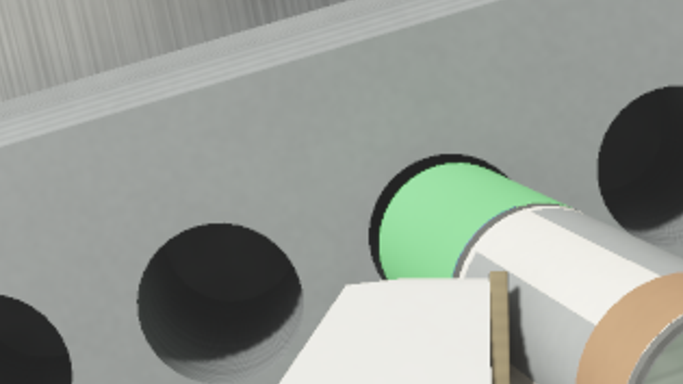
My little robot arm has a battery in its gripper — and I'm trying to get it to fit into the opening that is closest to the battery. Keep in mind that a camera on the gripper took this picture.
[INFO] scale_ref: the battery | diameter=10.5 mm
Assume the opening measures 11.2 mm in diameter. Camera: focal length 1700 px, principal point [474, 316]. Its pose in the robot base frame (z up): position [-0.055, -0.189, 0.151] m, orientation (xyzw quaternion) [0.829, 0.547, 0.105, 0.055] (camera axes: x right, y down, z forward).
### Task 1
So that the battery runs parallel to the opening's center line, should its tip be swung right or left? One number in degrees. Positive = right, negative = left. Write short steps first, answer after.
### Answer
Tip at [453, 240]
30 mm back along its center line: [617, 342]
If it were straight, that would be at [514, 337]
The difference has a component of 104.3 px right
At about 19.59 px/mm, that's 104.3 / 19.59 = 5.3 mm
Its tail end leans asin(5.3 / 30) = 10° that way, so its tip points left
So: 10
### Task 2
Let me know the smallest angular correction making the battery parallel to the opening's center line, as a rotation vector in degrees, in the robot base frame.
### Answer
[9, -5, 0]
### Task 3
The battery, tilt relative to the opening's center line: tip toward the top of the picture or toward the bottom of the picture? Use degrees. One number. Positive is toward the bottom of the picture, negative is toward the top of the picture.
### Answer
-1
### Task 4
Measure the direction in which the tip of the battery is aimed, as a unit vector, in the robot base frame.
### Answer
[-0.08, -0.16, -0.98]
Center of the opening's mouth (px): [450, 235]
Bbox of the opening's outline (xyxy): [369, 154, 530, 315]
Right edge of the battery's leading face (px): [524, 236]
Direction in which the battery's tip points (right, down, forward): [-0.29, -0.22, 0.93]
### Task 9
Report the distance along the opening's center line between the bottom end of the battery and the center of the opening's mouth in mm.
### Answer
Can't tell exactly when looking along the axis: about 0 to 7 mm. A look from the side would help.
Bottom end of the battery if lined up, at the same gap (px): [453, 240]
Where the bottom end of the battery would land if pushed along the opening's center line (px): [450, 235]
